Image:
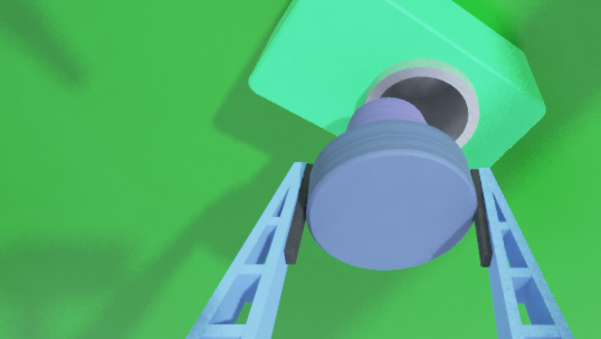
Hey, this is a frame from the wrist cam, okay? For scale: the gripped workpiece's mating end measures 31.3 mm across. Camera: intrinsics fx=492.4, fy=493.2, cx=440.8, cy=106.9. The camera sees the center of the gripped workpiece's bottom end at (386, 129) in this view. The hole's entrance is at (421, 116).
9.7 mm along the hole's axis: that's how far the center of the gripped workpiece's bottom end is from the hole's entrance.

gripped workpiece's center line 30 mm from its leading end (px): (392, 198)
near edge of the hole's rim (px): (423, 76)
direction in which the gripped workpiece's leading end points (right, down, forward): [-0.14, -0.57, 0.81]
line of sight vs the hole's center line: 36 degrees
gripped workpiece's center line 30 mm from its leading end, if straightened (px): (382, 197)
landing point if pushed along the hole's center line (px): (388, 112)

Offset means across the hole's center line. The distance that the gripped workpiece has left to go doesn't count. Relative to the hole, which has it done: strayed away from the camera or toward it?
toward

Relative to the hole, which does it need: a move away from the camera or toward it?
away

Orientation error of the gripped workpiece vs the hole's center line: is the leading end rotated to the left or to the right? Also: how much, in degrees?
left, 5 degrees

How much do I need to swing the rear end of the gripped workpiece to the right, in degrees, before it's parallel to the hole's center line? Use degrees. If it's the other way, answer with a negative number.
-5
